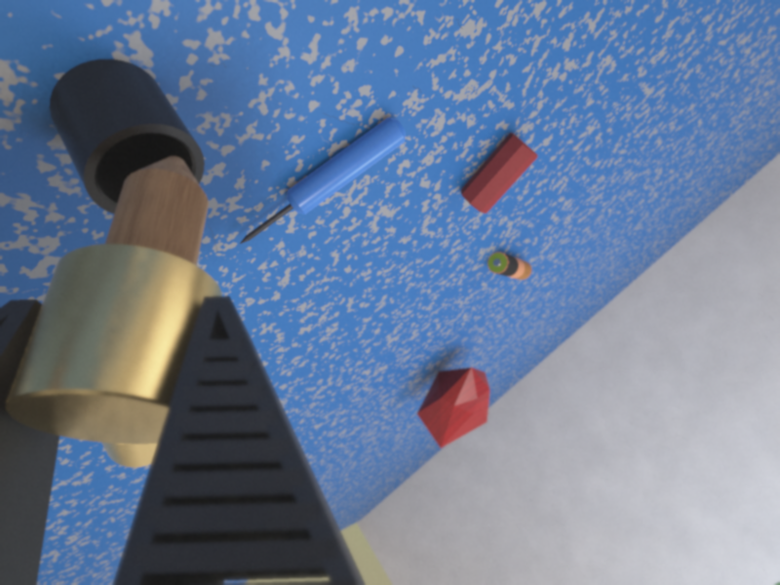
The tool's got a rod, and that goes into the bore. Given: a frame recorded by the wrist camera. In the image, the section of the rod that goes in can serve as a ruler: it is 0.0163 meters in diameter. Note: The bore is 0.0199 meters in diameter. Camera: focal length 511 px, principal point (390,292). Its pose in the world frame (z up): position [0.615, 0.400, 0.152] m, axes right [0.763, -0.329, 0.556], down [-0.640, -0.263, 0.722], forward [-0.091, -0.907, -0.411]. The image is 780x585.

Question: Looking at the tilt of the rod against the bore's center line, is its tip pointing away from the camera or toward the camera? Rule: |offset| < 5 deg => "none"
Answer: none

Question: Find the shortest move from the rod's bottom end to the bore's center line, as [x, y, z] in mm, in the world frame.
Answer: [-6.6, 0.3, 0.0]

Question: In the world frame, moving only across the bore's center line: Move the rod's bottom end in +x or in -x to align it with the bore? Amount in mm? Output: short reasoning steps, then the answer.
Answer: Move right ≈ -6.3 mm, along [0.93, -0.37, 0.00]
Move away from the camera ≈ 2.2 mm, along [-0.37, -0.93, 0.00]
x: -6.3 × 0.93 + 2.2 × -0.37 = -6.7 mm
Answer: -x, 6.7 mm

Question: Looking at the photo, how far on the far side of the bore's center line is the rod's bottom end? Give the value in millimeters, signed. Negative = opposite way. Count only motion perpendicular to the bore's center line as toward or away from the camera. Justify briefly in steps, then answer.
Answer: Tip at (176,162), bore at (148,174)
Gap along the axis ≈ 2.8 mm
Pushed straight in, it lands at (171,154)
Its miss has a component of 8.1 px toward the camera
Scale that way ≈ 3.74 px/mm
Offset = 8.1 / 3.74 = 2.2 mm
Answer: -2.2

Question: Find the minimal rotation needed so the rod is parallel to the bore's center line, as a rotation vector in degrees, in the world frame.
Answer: [14, 29, 0]

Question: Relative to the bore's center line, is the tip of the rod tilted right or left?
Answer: right

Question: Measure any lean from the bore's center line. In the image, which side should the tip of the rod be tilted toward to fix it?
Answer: Left
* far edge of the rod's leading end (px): (179,168)
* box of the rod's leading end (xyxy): [167, 156, 184, 168]
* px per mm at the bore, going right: 4.8
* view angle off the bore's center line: 42 deg
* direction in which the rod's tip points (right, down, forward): [-0.03, -0.86, 0.51]
